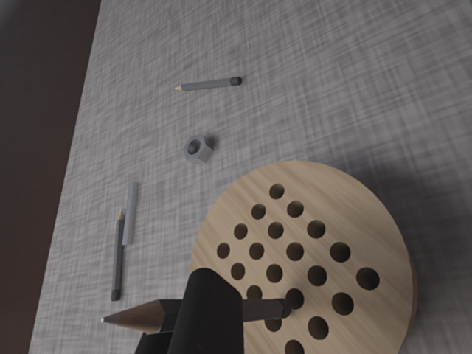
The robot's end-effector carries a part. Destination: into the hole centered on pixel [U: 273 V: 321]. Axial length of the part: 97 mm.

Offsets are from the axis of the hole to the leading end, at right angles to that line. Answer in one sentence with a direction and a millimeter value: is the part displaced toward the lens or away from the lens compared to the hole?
It is displaced 6.9 mm toward the lens.

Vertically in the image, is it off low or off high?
High

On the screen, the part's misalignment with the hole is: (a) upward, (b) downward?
(a) upward
